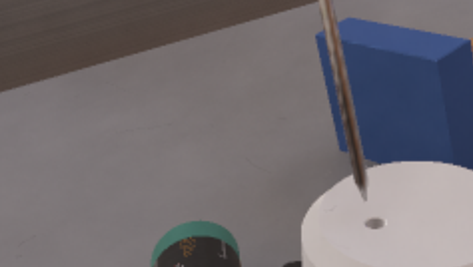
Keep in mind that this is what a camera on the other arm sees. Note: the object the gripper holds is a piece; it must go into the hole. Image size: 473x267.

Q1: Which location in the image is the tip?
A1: [365, 201]
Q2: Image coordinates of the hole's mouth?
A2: [375, 222]
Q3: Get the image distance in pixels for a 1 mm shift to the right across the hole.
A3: 7.1
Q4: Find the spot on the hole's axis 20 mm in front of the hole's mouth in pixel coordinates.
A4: [373, 92]
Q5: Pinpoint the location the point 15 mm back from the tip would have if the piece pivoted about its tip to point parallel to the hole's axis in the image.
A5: [363, 106]
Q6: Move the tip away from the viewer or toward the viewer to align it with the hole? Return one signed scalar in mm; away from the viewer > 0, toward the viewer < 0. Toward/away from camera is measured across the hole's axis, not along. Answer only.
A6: -3.2
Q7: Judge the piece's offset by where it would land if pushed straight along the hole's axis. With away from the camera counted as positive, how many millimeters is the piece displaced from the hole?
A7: 3.2 mm
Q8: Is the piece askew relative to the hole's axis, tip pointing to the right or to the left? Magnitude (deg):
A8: 10° right
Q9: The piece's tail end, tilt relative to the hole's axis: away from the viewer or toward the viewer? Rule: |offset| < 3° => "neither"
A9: Away
